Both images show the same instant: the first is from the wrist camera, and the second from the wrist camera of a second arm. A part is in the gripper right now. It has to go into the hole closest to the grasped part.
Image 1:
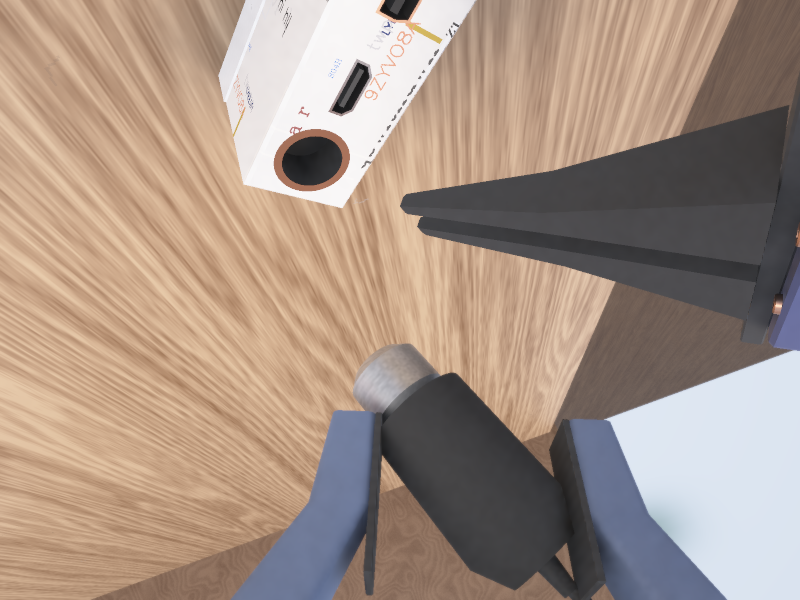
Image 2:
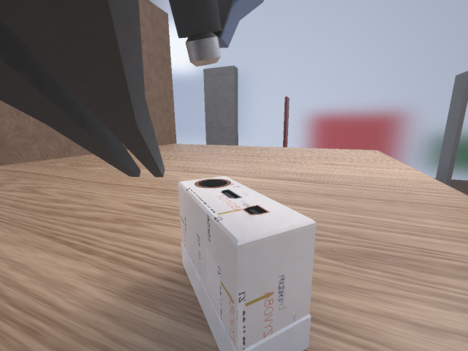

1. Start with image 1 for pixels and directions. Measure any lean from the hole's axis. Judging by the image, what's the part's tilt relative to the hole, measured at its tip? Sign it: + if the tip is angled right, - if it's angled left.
-20°

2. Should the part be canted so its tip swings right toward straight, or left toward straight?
Right

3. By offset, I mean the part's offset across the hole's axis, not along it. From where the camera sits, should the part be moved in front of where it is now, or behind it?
in front
